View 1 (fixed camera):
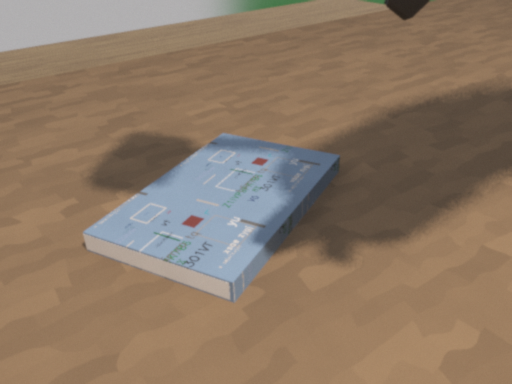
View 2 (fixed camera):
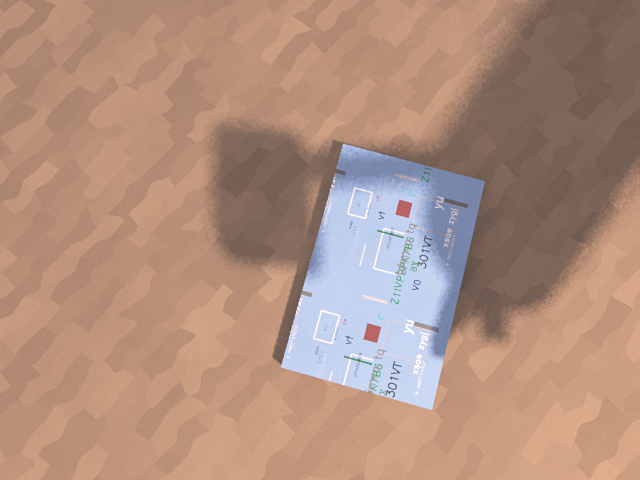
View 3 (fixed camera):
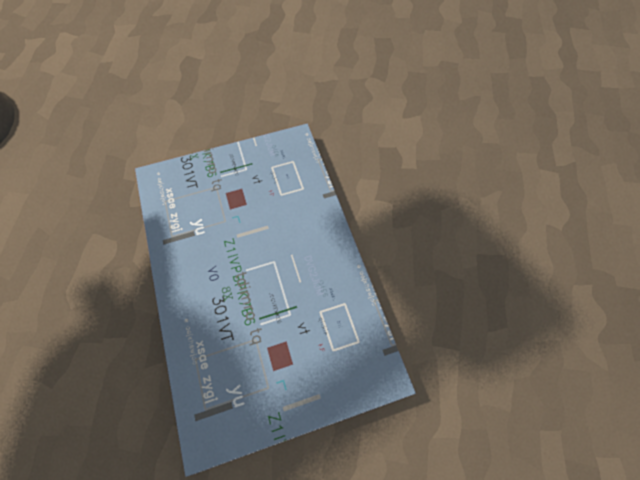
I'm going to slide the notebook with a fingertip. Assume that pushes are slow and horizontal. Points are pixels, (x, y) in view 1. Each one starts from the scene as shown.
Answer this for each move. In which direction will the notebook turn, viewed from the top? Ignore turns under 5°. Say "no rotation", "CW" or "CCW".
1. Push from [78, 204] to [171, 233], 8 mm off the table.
CCW
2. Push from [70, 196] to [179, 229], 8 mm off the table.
CCW
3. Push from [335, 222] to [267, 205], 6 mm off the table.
no rotation
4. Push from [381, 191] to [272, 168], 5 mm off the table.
CCW
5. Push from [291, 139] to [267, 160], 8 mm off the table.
no rotation
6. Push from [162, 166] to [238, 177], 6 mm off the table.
CW
